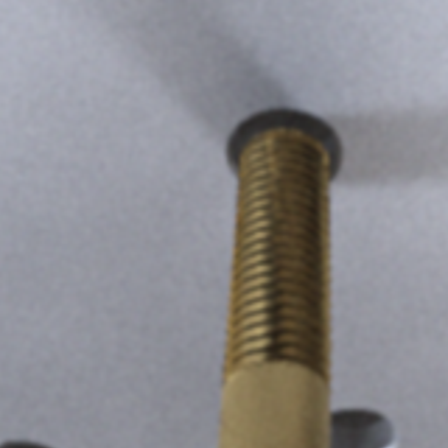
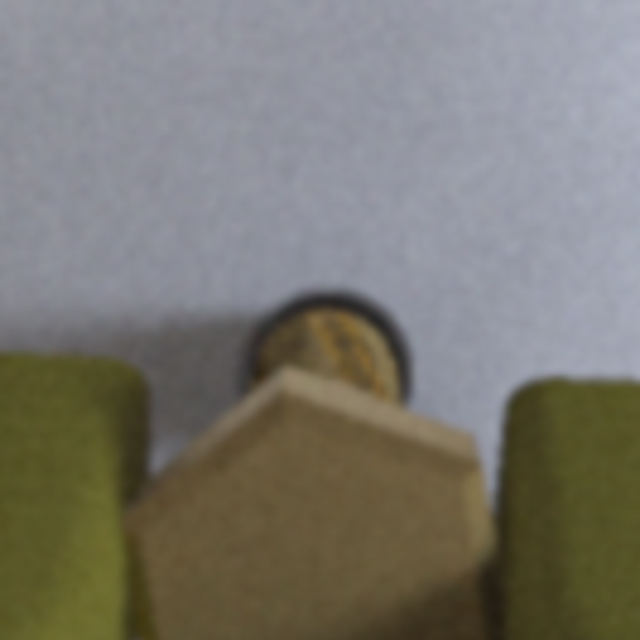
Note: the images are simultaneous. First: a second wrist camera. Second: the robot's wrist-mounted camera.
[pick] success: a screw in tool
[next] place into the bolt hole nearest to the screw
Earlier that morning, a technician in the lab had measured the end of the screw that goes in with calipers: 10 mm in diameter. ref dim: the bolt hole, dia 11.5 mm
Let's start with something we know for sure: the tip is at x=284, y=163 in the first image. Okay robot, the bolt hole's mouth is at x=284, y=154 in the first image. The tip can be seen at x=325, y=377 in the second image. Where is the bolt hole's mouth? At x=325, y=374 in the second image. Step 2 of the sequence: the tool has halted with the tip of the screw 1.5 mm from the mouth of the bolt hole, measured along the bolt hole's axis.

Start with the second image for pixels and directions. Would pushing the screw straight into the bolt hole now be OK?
Yes. It's lined up and straight, so push it straight in.
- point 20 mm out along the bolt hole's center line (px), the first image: x=281, y=283
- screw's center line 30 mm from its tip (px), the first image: x=276, y=373
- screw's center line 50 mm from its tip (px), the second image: x=319, y=532
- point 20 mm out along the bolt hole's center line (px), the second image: x=322, y=422
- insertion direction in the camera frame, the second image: [0.16, -0.04, 0.99]
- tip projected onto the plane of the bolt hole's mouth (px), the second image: x=325, y=374
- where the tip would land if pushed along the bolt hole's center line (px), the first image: x=284, y=154
